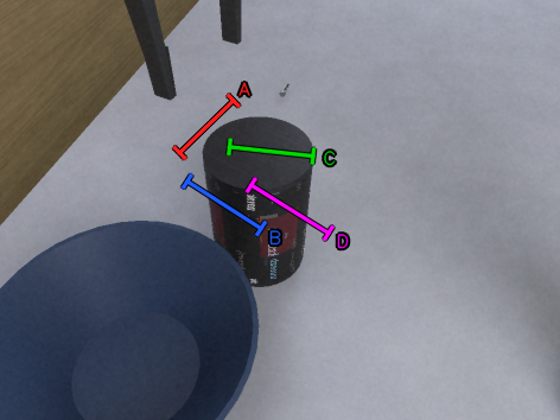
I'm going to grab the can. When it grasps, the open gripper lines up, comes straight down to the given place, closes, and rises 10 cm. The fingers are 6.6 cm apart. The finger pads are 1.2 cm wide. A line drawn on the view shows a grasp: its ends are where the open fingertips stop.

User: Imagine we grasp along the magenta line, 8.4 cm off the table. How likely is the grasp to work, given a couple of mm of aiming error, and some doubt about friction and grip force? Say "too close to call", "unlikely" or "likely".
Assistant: unlikely
